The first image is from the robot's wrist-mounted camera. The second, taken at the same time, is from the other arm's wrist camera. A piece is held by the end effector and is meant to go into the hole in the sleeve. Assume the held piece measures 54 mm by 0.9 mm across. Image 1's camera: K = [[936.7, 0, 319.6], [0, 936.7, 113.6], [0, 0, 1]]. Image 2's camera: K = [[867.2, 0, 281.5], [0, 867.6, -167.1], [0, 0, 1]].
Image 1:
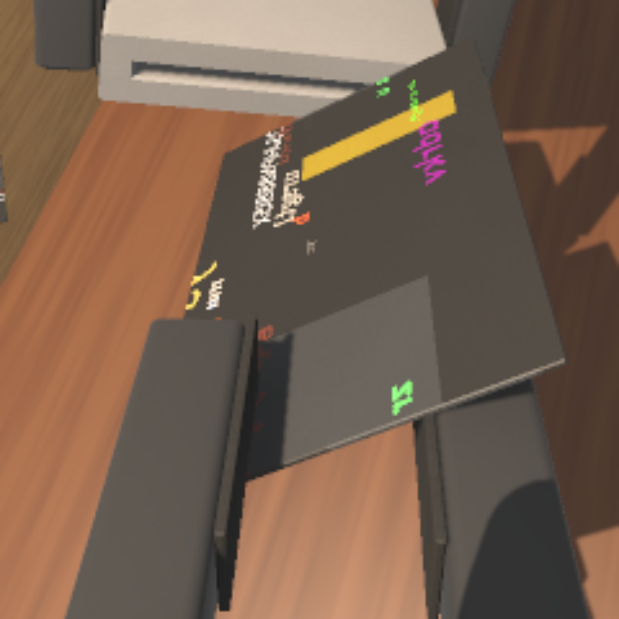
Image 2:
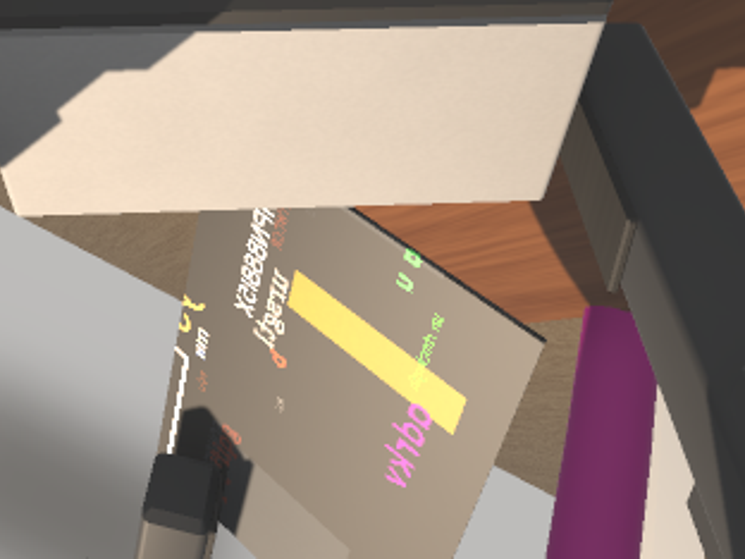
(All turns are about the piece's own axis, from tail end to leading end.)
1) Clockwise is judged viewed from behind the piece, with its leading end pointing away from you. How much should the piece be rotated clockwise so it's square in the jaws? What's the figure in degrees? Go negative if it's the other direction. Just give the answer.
29

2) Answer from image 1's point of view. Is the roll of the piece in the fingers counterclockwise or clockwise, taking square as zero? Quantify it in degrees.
29° counterclockwise

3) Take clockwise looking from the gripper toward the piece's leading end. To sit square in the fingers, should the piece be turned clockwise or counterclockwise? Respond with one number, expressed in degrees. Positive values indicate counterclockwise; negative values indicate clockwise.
-29
